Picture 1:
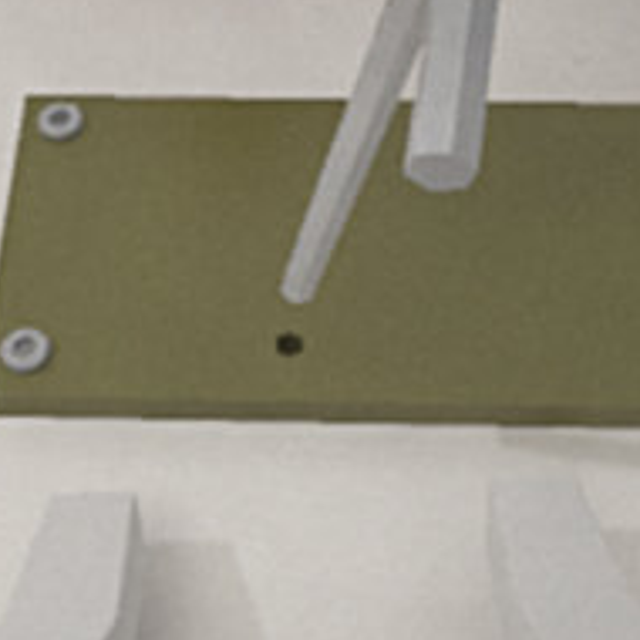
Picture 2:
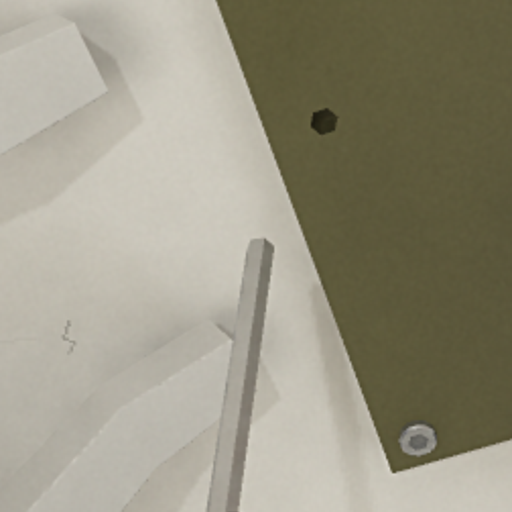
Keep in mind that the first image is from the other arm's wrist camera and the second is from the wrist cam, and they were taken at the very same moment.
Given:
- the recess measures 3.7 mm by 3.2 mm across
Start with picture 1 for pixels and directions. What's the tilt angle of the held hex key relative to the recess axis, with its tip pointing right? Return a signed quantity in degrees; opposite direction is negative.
-9.7
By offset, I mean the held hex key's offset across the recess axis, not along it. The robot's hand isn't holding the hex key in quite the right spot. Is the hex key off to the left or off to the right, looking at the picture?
It's off to the right.
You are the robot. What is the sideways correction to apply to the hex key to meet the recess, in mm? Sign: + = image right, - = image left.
-0.9 mm
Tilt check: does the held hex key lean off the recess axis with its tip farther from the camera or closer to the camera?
Farther
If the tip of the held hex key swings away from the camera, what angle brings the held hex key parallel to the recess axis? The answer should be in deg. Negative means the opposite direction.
-10.5
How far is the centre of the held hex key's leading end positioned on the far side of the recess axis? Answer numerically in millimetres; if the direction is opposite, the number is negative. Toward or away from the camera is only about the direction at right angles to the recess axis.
-9.2
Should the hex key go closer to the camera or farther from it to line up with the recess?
Farther
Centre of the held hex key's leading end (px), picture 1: (296, 289)
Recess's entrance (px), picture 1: (289, 344)
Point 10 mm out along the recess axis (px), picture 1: (287, 296)
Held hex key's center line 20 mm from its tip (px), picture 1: (338, 186)
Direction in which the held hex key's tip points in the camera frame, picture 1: [-0.17, 0.28, 0.94]
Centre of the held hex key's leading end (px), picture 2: (260, 247)
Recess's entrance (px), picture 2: (324, 121)
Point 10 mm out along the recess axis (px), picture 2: (327, 155)
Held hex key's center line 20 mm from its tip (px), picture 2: (242, 373)
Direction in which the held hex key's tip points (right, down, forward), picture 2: [0.10, -0.78, 0.62]
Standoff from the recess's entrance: 24.9 mm
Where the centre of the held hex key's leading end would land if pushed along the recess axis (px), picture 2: (259, 154)
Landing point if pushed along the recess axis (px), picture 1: (299, 414)
